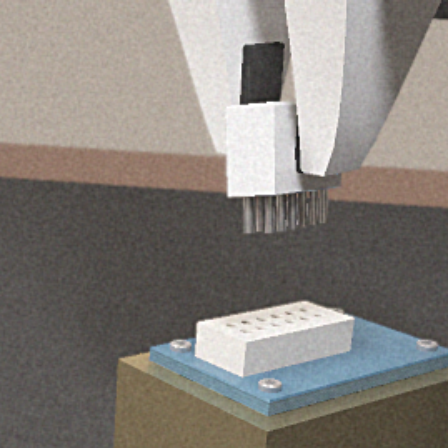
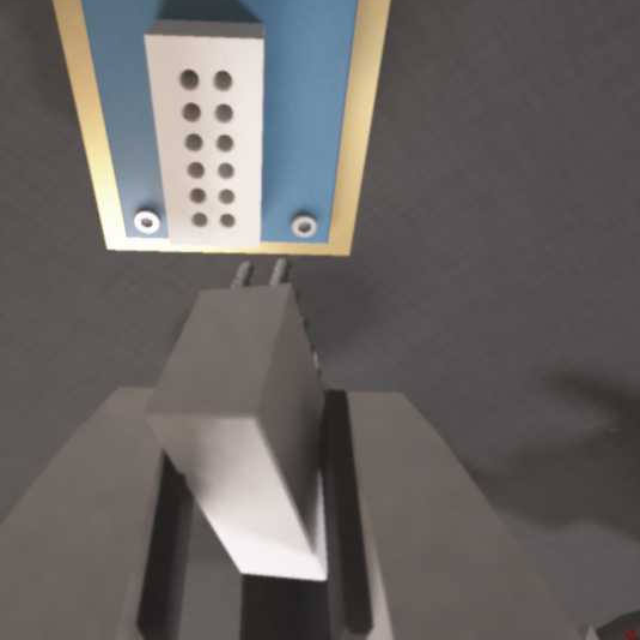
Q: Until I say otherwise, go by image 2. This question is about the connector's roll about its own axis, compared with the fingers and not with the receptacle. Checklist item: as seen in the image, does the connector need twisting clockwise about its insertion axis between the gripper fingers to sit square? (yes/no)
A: Yes

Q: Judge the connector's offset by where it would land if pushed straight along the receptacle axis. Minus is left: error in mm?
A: 14 mm

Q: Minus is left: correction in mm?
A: -14 mm

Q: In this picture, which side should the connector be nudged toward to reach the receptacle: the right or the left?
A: It should be nudged toward the left.

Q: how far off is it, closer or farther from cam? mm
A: farther, 13 mm

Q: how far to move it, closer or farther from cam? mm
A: closer, 13 mm

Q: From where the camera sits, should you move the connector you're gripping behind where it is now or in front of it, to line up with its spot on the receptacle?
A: In front

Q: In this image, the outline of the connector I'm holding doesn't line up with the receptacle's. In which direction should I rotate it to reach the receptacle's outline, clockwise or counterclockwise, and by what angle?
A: Clockwise, 16.6°.

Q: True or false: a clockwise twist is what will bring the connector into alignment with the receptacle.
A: True

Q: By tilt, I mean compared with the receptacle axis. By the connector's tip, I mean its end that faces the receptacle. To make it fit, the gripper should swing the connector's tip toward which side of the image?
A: Left

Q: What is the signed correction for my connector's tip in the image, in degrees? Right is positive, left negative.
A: -10.9°

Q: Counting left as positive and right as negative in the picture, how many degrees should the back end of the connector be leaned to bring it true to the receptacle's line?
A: -10.9°
